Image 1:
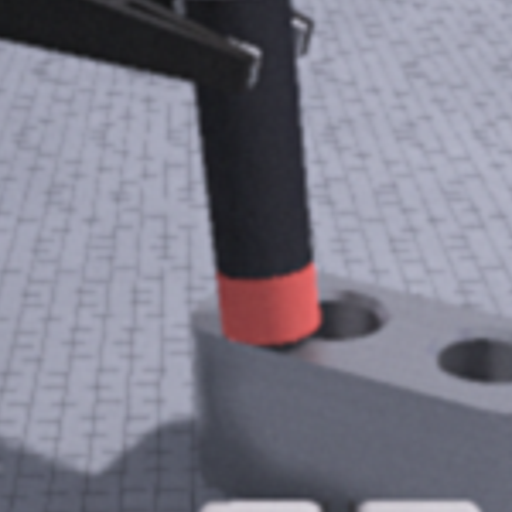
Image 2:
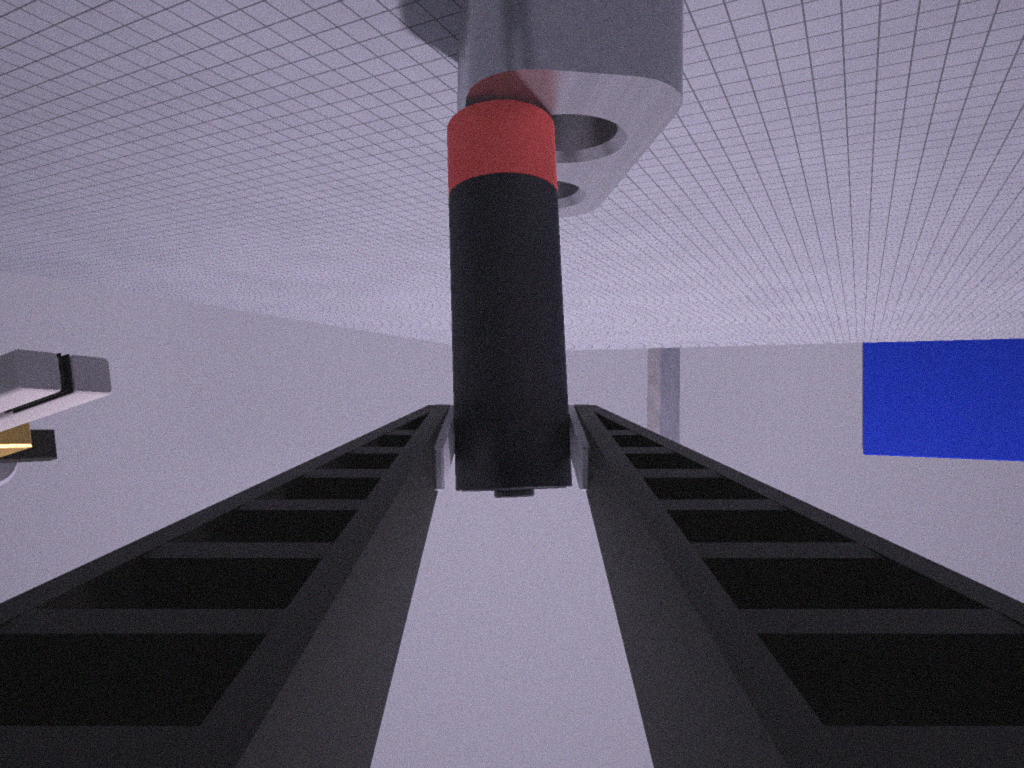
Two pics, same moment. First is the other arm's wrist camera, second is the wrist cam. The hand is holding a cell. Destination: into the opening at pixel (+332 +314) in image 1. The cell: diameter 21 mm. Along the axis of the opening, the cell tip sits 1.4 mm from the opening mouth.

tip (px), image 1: (270, 326)
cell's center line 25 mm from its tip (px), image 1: (259, 214)
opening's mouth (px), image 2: (565, 140)
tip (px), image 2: (500, 128)
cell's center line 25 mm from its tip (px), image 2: (505, 250)
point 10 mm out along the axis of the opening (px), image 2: (564, 187)
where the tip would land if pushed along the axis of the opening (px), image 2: (500, 121)
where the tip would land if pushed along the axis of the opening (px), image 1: (270, 332)
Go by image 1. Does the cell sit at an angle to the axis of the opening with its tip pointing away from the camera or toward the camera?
toward
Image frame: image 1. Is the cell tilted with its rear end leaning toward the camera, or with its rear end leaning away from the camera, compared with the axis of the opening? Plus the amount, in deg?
5 degrees away
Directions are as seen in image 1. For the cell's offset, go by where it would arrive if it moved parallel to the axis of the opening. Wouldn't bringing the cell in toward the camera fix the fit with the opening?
No
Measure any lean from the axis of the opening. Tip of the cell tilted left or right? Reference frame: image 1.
Right
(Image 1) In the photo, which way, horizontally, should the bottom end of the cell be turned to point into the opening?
Left
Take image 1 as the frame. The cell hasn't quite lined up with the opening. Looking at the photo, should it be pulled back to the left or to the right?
It should be pulled back to the right.
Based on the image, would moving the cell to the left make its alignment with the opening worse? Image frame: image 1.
Yes
